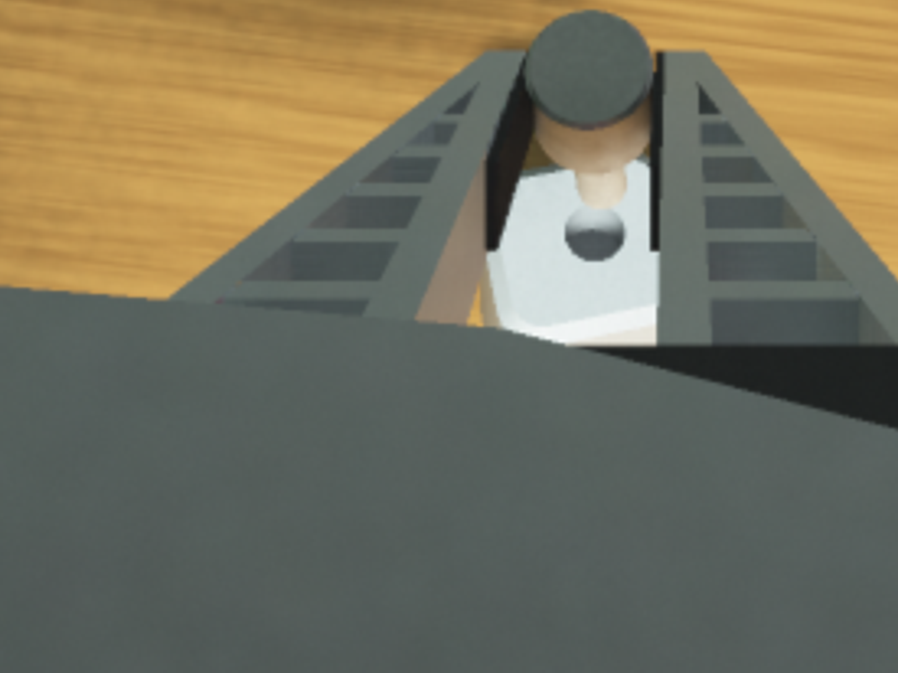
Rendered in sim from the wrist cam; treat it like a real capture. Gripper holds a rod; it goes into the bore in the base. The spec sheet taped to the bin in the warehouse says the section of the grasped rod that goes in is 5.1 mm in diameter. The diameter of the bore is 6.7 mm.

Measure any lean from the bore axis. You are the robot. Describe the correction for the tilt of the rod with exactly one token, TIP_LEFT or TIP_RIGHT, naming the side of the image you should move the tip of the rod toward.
TIP_LEFT
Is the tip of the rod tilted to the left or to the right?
The tip is tilted to the right.
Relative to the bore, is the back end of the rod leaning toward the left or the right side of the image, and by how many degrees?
Toward the left side, 4.4 degrees
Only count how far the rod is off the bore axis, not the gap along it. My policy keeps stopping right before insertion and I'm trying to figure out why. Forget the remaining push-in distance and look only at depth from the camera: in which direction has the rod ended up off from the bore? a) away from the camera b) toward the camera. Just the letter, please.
b
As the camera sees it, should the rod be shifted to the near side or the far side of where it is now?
the far side
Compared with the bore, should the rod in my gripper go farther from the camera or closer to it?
It should go farther from the camera.
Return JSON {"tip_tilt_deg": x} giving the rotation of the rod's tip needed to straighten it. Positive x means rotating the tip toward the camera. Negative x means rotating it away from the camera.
{"tip_tilt_deg": 5.1}
